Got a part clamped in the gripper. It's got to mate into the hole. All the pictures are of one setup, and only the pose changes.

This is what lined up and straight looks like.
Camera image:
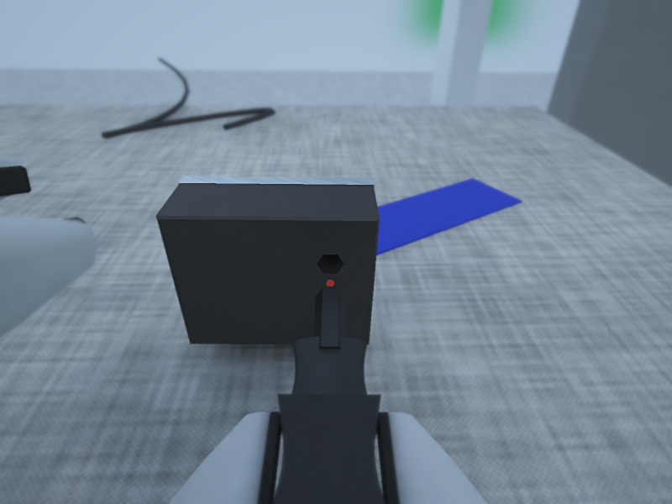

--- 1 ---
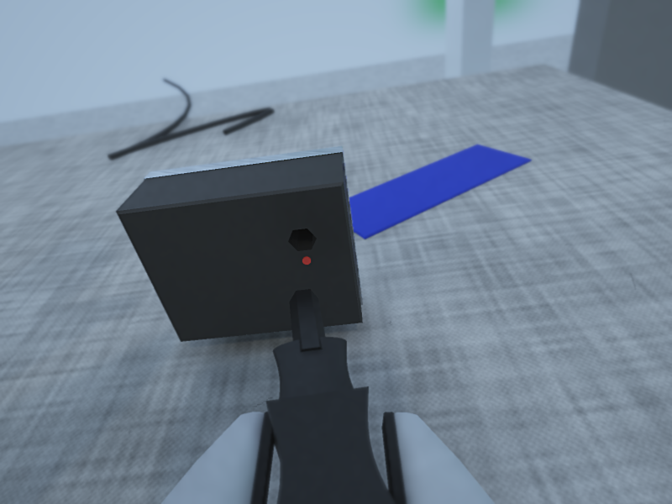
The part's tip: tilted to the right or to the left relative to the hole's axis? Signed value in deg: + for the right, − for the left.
-8
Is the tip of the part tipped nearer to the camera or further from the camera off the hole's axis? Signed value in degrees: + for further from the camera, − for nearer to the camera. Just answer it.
+2
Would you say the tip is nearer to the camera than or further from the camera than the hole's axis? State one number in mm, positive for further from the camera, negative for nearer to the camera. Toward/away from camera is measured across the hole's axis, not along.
+8
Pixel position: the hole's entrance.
[302, 240]
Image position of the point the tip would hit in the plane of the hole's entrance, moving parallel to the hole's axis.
[306, 269]
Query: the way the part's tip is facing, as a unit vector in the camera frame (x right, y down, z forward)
[-0.15, -0.54, 0.83]
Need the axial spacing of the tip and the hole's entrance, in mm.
11 mm

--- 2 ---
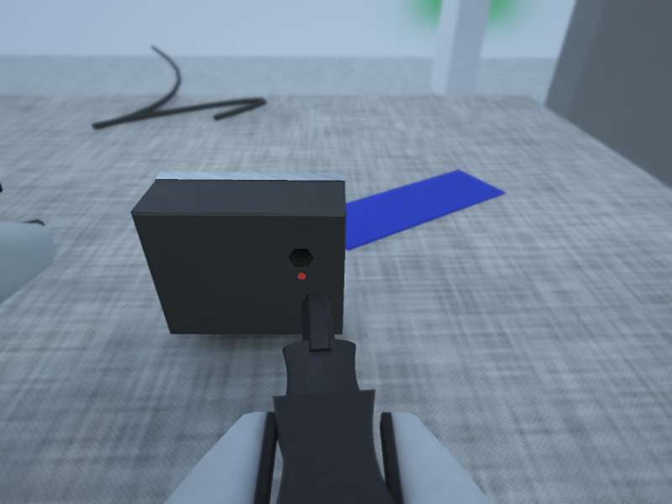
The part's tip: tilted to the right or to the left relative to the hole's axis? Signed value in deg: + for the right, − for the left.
-4
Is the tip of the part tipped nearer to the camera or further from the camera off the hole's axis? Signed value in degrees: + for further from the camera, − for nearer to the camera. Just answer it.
+5
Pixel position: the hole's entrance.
[300, 257]
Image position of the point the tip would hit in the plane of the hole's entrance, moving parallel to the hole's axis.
[317, 258]
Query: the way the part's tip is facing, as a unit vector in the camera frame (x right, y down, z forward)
[-0.09, -0.52, 0.85]
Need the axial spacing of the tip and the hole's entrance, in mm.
16 mm

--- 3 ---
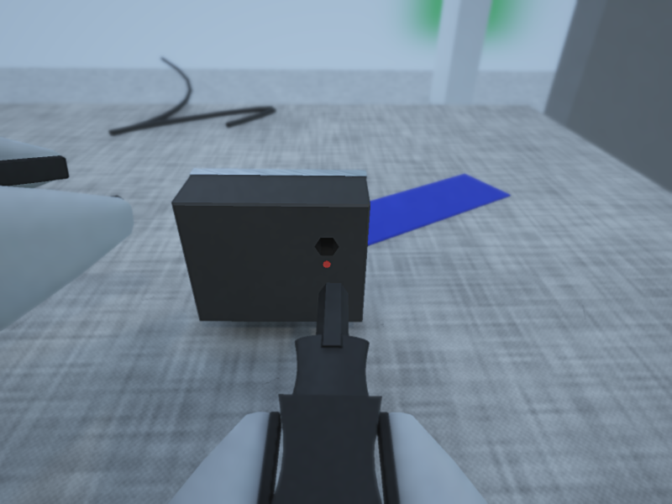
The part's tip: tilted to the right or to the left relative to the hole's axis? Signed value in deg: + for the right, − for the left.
+1
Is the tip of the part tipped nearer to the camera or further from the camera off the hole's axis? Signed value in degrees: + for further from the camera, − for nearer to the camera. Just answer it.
-2
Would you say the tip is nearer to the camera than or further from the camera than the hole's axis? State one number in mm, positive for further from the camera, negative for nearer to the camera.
-4
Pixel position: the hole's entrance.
[326, 246]
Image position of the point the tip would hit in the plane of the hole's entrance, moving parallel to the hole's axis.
[333, 234]
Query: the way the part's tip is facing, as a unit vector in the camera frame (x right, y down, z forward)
[0.01, -0.59, 0.81]
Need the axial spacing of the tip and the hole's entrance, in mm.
24 mm

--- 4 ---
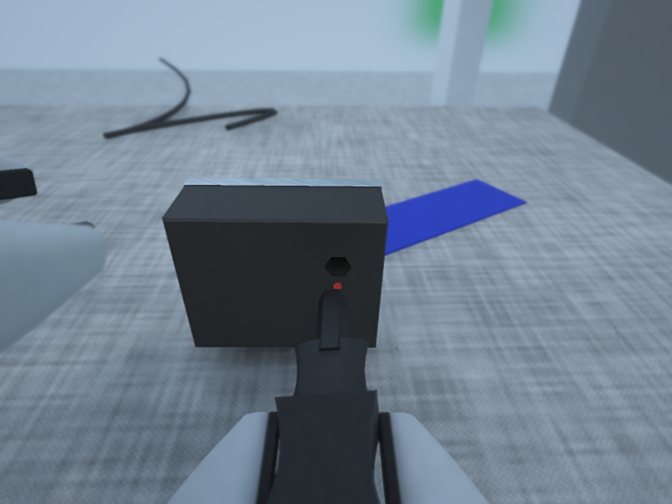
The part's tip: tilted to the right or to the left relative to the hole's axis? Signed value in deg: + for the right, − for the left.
+1
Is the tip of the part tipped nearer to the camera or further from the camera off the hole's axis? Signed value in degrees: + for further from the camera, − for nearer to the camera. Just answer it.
+2
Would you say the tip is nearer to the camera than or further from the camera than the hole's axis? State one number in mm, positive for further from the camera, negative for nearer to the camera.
+1
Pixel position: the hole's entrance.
[337, 266]
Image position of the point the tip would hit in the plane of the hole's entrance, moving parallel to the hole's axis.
[332, 270]
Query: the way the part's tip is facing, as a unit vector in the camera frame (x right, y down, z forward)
[0.01, -0.54, 0.84]
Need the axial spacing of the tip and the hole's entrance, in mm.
10 mm

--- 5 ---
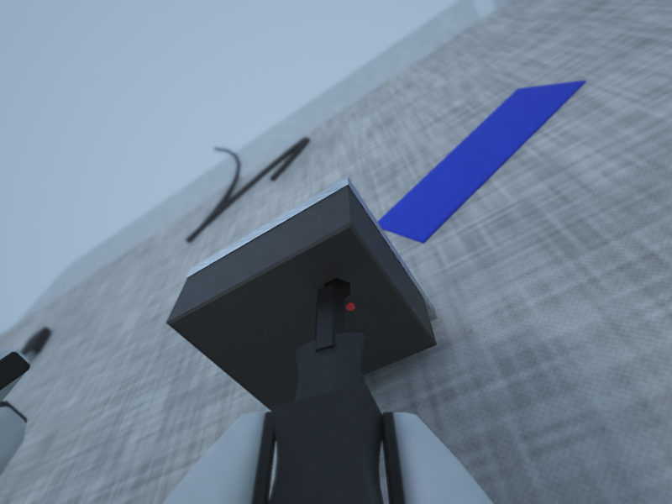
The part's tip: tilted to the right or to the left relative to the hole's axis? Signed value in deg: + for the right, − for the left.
0
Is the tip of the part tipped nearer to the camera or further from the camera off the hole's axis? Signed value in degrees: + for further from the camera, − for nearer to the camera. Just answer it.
0
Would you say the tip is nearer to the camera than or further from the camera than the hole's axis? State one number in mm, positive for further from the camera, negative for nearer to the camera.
+1
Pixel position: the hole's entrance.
[337, 289]
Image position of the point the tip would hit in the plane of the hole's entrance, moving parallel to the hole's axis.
[330, 293]
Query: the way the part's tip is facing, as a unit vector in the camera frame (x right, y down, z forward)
[-0.01, -0.56, 0.83]
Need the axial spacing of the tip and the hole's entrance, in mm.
1 mm

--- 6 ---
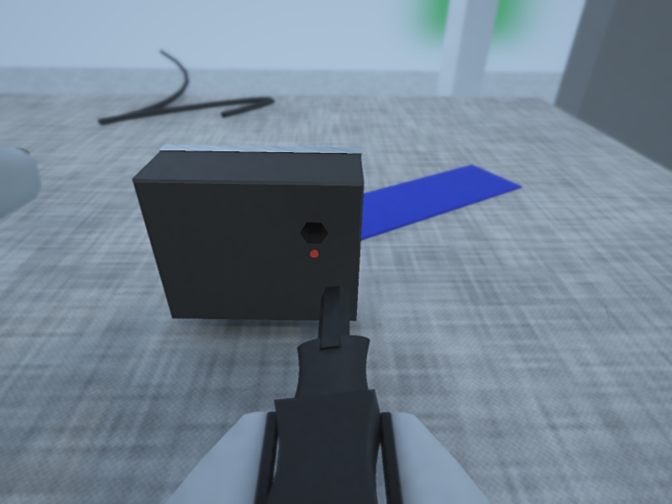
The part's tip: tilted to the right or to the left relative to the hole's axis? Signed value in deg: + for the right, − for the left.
+1
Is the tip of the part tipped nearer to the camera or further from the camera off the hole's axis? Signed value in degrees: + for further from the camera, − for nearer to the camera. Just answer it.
0
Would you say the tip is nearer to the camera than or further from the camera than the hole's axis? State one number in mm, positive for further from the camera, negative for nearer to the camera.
+8
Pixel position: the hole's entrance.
[313, 233]
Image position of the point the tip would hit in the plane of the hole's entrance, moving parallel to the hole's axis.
[335, 261]
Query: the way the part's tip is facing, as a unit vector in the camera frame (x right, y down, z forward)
[0.02, -0.56, 0.83]
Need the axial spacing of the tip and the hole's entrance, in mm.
13 mm

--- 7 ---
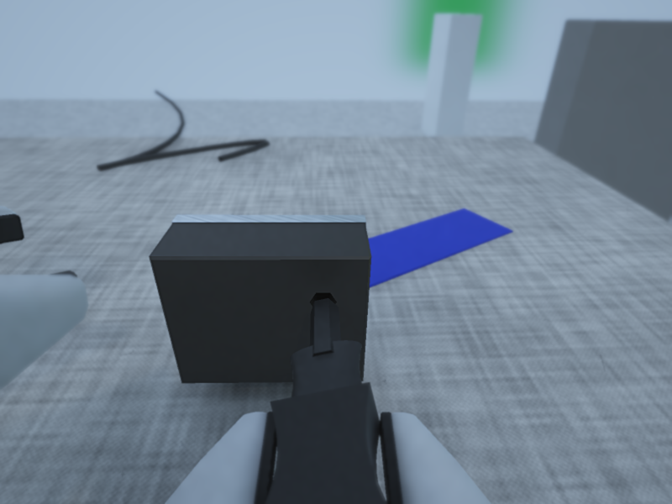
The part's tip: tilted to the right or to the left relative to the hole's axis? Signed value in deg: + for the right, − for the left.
-1
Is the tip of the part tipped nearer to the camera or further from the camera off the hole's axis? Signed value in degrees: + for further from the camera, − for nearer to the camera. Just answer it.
+4
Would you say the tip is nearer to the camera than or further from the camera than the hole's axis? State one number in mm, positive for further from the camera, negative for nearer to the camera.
-4
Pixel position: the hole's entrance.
[323, 302]
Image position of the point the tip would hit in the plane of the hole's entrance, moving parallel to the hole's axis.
[324, 290]
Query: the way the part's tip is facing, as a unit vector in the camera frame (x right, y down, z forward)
[-0.04, -0.46, 0.89]
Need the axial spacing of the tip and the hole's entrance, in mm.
7 mm
